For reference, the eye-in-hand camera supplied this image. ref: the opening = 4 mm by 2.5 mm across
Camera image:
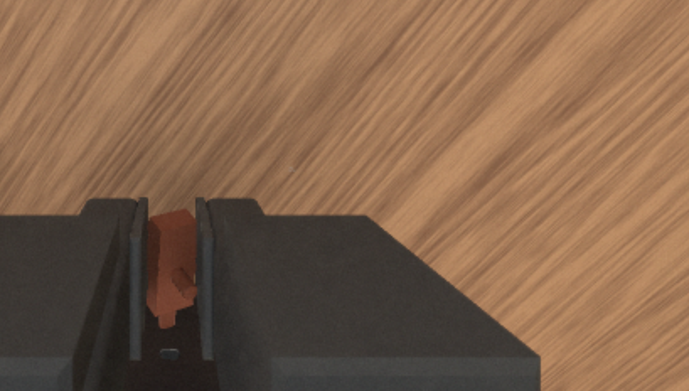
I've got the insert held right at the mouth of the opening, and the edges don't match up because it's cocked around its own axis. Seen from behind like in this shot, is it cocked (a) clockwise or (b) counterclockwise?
b
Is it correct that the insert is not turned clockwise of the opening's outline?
Yes
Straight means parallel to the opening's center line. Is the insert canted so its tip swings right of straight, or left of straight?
Left
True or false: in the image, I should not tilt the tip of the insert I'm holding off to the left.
True
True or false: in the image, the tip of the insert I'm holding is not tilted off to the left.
False
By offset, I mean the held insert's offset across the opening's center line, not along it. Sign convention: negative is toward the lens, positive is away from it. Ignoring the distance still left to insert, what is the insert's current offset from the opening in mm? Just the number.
3.2
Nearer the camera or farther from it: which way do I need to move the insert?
Nearer the camera.
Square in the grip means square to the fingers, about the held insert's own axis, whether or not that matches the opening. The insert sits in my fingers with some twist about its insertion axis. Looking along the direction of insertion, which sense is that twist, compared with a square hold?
Counterclockwise
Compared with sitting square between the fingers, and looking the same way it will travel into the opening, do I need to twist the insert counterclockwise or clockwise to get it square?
clockwise
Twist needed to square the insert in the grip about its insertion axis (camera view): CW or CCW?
CW
